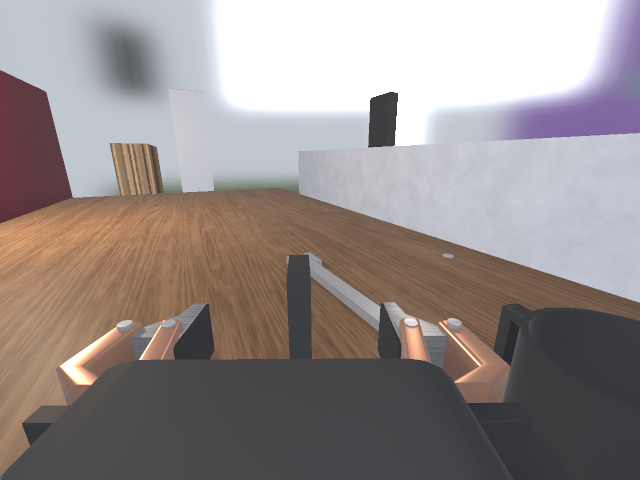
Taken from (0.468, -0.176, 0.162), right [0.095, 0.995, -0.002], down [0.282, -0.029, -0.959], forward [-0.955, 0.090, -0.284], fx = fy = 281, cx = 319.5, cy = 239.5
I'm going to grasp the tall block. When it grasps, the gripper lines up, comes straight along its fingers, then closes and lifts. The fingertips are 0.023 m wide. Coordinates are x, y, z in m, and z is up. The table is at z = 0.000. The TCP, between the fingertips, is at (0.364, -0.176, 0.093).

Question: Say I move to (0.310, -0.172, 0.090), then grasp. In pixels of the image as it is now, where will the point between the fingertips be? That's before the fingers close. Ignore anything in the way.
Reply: (301, 280)

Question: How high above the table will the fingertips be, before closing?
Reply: 0.090 m

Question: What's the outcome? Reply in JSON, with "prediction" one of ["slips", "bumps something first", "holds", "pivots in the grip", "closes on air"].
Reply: {"prediction": "holds"}
